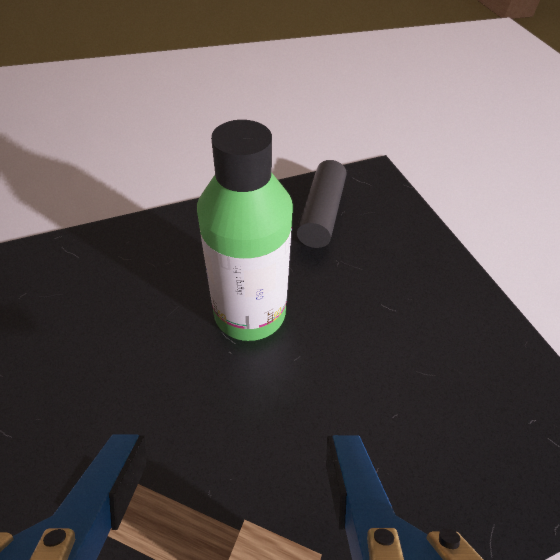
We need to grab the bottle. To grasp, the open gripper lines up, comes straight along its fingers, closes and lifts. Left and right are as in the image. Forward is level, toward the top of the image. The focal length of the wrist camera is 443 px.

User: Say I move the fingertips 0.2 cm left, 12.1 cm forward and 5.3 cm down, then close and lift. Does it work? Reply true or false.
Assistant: true

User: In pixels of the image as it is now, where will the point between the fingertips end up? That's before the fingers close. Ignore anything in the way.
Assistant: (249, 270)

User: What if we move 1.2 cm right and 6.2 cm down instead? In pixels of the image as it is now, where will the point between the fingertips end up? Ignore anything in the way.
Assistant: (271, 495)

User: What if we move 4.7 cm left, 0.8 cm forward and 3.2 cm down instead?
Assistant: (124, 453)
